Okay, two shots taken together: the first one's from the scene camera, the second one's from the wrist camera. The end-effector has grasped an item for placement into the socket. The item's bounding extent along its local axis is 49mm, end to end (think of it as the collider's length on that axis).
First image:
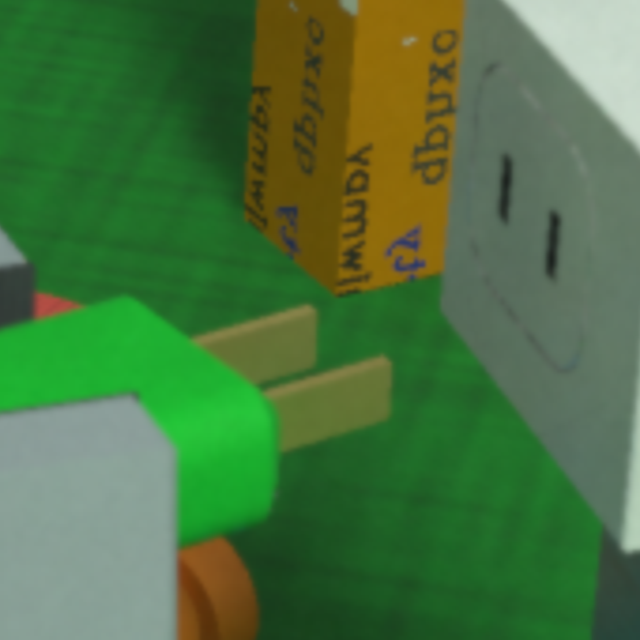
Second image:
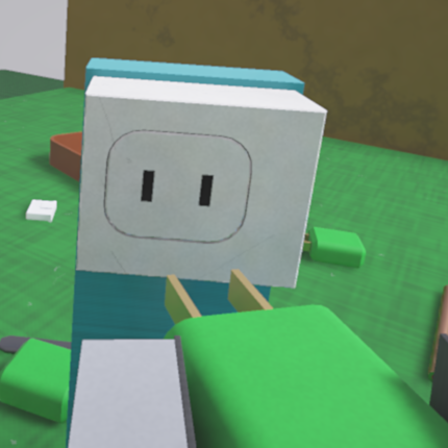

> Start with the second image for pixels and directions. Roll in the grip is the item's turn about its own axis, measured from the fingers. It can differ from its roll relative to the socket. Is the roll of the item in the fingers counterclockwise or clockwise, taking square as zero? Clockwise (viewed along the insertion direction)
Clockwise

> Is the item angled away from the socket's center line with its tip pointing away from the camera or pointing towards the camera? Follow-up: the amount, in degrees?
Towards, 4.8 deg

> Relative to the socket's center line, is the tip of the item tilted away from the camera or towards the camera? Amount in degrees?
Towards, 4.8 deg

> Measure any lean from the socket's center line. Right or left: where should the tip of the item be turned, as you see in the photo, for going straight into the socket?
right

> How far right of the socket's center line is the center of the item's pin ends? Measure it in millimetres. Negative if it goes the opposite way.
0.4

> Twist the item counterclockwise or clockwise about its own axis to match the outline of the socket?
Clockwise

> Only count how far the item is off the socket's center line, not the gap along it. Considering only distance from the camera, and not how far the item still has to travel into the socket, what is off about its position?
It is too far from the camera
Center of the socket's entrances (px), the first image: x=528, y=216
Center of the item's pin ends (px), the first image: x=351, y=360
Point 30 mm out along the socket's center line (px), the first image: x=247, y=249
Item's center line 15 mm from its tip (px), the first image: x=225, y=398
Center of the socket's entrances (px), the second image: x=176, y=188
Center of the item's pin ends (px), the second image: x=200, y=285
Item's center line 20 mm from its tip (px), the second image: x=250, y=356
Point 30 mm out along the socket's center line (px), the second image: x=191, y=254
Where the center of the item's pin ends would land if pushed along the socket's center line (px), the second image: x=190, y=238
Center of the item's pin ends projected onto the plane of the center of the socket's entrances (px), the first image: x=535, y=337

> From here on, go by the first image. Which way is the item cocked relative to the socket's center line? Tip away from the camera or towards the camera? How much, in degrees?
Away, 13.2 deg

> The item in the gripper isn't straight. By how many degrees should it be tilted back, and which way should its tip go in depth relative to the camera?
13.2°, tip toward the camera
